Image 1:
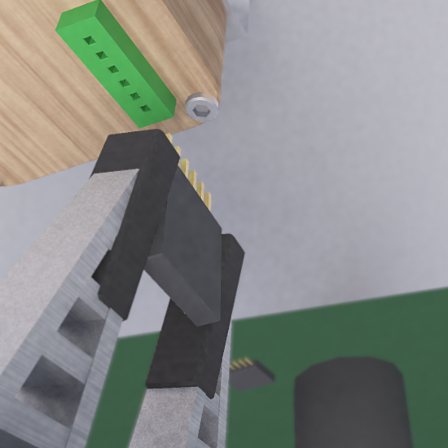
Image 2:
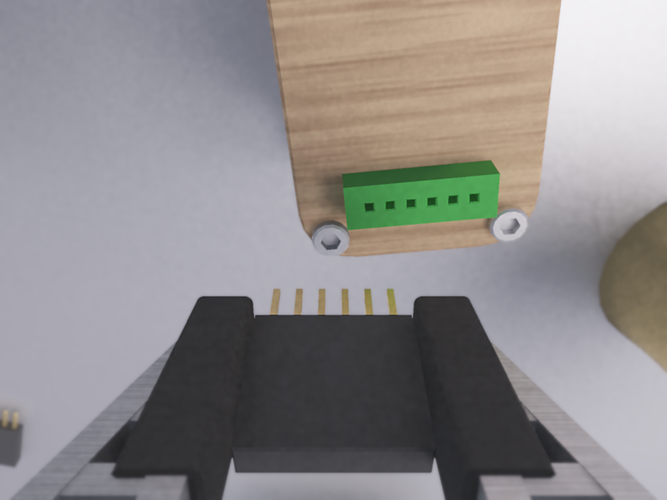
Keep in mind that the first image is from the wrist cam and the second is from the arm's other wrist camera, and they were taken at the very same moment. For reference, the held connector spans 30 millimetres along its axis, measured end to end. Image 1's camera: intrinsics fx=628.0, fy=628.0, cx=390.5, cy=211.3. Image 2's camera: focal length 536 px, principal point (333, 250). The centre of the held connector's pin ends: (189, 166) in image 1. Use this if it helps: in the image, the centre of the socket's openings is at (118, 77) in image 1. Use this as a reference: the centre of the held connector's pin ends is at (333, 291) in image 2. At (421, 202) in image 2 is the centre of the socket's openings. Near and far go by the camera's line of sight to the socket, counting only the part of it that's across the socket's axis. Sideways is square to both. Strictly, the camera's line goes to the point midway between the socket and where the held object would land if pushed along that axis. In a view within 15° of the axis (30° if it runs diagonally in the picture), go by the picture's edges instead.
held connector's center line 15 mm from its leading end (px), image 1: (185, 225)
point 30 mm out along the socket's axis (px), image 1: (90, 191)
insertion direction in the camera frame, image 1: [-0.12, -0.76, 0.64]
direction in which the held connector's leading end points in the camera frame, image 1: [-0.16, -0.76, 0.63]
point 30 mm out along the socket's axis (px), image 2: (458, 317)
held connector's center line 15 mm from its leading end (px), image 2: (333, 362)
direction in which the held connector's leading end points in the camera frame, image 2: [0.00, -0.56, 0.83]
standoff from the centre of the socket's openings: 13.1 mm
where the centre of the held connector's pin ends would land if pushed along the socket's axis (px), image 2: (332, 246)
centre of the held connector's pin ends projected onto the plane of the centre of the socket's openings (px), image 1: (194, 122)

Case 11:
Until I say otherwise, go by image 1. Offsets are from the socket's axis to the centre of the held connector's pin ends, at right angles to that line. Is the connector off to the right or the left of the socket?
It's off to the right.

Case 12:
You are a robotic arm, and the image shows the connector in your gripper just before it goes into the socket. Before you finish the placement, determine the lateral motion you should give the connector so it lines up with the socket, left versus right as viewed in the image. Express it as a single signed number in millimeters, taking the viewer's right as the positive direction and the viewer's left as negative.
-15.4 mm

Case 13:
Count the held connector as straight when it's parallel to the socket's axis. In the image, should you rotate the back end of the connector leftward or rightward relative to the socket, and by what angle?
Leftward, 2°

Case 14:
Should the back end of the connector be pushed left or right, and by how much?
Left, 2°

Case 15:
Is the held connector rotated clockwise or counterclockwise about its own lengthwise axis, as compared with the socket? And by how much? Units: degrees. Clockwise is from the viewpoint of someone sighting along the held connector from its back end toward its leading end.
5° clockwise

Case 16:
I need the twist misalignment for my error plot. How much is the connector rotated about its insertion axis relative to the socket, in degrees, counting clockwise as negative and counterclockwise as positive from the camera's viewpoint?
-5°

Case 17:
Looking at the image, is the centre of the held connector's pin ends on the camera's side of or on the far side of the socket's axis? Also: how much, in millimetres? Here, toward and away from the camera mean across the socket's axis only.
7.5 mm to the far side
